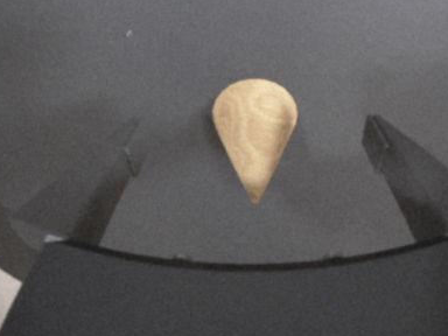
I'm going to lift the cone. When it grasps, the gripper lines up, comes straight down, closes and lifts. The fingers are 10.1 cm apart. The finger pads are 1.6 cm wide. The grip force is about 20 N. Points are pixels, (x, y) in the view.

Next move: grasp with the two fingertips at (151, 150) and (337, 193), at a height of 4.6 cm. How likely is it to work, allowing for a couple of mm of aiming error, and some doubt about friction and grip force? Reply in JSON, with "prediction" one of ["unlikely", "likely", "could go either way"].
{"prediction": "likely"}
